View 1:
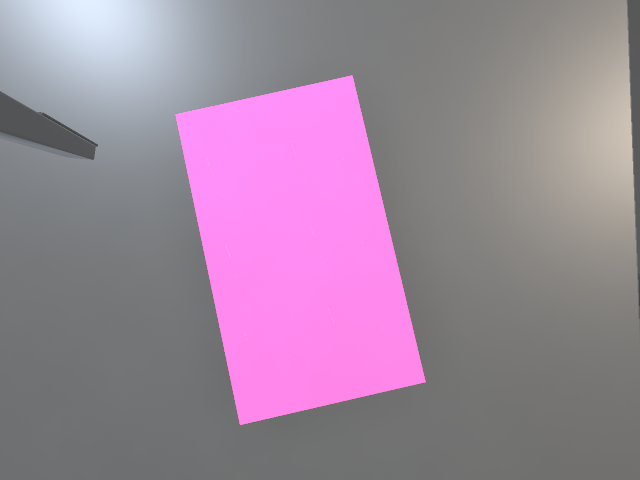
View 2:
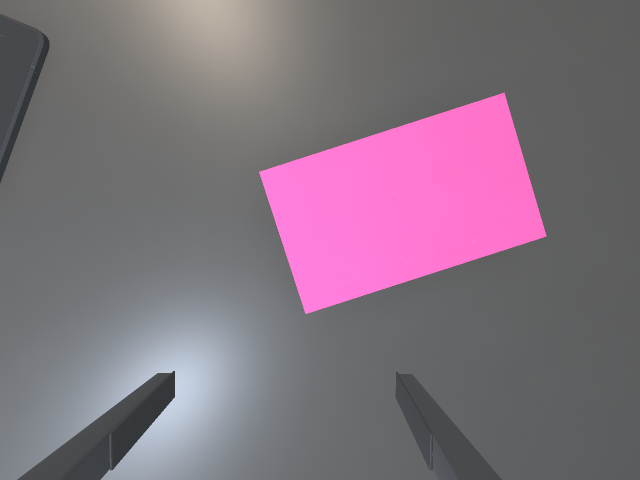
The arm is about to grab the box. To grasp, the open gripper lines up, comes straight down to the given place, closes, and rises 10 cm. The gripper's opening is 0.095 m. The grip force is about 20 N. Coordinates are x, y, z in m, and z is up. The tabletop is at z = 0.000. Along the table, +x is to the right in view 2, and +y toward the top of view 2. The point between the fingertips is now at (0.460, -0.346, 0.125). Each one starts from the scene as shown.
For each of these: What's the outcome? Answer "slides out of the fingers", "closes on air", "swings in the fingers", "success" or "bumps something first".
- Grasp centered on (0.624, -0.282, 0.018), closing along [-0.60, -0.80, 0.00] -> slides out of the fingers
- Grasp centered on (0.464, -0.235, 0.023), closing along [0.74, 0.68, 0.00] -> slides out of the fingers
